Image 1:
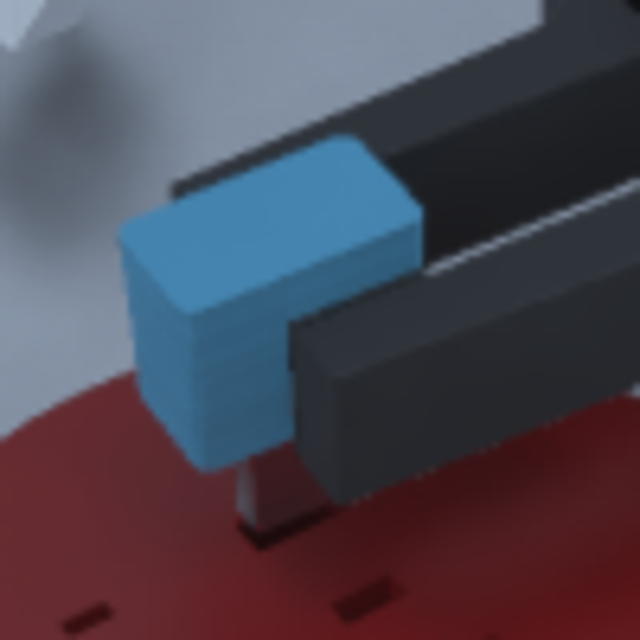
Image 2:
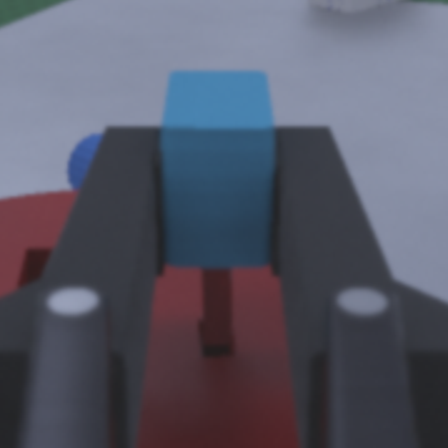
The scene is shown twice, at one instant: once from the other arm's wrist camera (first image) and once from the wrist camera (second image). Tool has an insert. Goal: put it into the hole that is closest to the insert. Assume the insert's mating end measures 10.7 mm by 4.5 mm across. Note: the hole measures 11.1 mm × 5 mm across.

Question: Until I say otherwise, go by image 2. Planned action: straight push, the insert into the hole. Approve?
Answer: No. Roll the insert 4.1° counterclockwise, as seen from its rear end. Then guide it straight in.
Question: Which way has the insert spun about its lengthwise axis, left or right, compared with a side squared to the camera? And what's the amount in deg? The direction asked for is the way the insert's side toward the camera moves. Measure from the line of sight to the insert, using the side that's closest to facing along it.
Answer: right, 0.1°
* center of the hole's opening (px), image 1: (290, 514)
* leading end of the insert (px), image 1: (291, 503)
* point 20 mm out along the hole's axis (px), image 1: (279, 376)
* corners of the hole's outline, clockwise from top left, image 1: (234, 523), (321, 479), (347, 506), (259, 551)
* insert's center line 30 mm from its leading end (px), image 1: (274, 284)
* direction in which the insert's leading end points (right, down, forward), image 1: [0.06, 0.60, 0.80]
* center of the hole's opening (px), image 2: (216, 336)
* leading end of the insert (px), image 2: (217, 327)
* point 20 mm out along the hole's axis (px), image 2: (216, 219)
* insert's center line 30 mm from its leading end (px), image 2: (217, 147)
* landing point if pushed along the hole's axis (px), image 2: (217, 336)
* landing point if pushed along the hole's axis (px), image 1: (292, 513)
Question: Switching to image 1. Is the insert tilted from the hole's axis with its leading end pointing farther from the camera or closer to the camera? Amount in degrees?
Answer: closer, 0.3°
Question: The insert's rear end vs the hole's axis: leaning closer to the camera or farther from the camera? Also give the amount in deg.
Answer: farther, 0.3°
